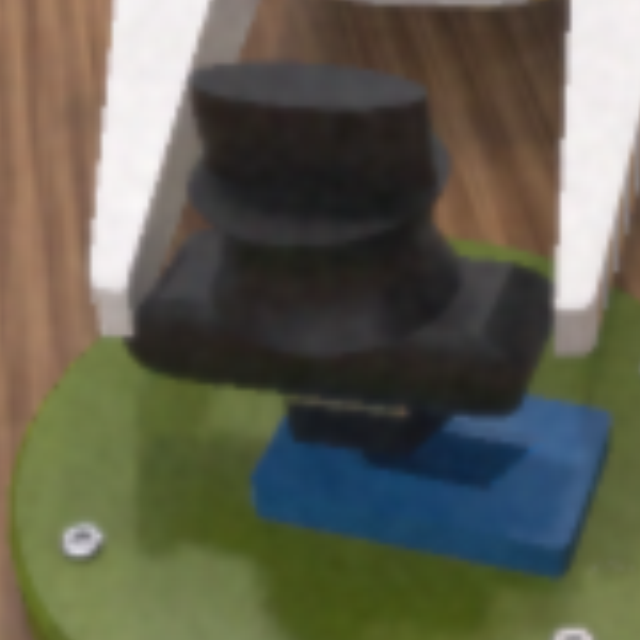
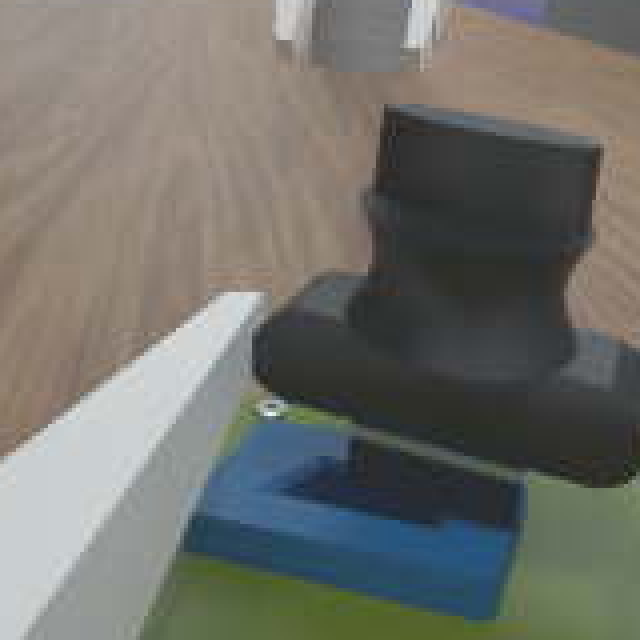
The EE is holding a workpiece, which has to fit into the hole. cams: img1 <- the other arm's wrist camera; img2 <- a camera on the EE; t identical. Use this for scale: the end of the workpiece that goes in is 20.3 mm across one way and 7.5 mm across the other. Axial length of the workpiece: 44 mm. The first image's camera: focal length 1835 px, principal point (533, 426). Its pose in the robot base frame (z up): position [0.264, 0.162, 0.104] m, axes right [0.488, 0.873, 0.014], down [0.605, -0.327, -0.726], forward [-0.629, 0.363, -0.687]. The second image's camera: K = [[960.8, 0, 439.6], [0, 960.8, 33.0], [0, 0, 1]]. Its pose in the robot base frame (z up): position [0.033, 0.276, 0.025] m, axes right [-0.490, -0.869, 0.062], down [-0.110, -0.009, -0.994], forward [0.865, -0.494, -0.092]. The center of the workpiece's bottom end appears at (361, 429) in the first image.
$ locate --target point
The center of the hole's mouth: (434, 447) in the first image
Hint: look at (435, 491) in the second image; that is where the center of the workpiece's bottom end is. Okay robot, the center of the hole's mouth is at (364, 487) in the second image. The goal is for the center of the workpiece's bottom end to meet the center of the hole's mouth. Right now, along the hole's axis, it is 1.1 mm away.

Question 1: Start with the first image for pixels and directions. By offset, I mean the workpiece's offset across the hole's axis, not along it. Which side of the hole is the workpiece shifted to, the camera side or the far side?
The far side, 2 mm.
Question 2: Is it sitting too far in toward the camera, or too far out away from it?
Too far out away from it
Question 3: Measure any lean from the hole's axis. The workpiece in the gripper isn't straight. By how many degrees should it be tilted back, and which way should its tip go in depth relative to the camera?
3°, tip away from the camera
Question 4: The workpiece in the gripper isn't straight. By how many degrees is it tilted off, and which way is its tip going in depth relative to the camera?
3°, tip toward the camera
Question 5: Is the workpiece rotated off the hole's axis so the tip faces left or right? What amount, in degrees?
4° right
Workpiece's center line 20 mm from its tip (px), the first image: (337, 286)
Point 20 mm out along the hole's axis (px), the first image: (430, 311)
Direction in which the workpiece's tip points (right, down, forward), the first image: [0.06, 0.76, 0.65]
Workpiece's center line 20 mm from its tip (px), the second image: (459, 331)
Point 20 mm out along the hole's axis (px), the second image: (374, 325)
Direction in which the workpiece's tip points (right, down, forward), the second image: [-0.14, 0.98, 0.14]
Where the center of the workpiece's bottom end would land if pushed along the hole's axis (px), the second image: (435, 499)
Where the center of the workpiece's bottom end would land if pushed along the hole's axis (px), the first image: (361, 436)
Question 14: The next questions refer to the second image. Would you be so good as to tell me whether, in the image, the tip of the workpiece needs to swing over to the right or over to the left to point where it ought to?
It needs to swing 4° over to the right.
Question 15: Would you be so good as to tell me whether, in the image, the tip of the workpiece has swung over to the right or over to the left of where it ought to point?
It has swung 4° over to the left.
